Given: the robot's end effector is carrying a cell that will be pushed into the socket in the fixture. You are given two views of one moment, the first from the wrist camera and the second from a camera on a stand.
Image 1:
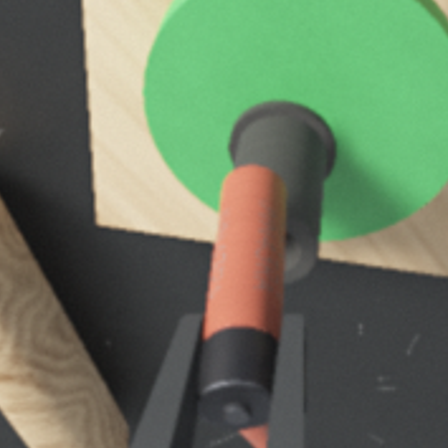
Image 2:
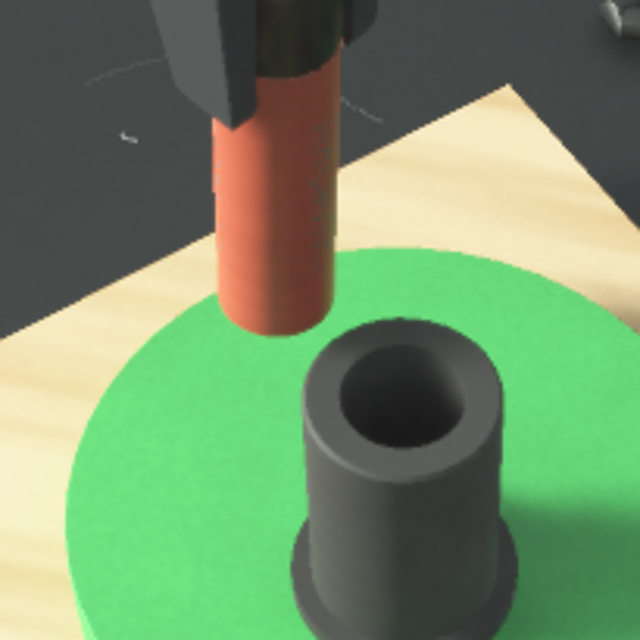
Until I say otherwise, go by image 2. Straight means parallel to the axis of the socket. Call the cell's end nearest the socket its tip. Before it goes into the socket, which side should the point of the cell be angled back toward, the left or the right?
It should be angled back toward the right.
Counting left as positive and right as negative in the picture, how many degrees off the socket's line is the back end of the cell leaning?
-2°
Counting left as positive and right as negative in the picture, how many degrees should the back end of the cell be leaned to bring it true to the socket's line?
2°
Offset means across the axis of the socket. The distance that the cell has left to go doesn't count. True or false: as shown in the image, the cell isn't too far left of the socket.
False
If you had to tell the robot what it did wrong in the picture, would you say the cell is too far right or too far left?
I'd say it's too far left.
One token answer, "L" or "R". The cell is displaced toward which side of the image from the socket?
L
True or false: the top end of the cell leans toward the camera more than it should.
False
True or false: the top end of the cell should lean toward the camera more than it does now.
True
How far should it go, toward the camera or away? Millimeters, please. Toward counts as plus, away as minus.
+10.5 mm
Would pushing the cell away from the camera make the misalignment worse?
Yes
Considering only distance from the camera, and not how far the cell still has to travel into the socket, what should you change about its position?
Move it closer to the camera
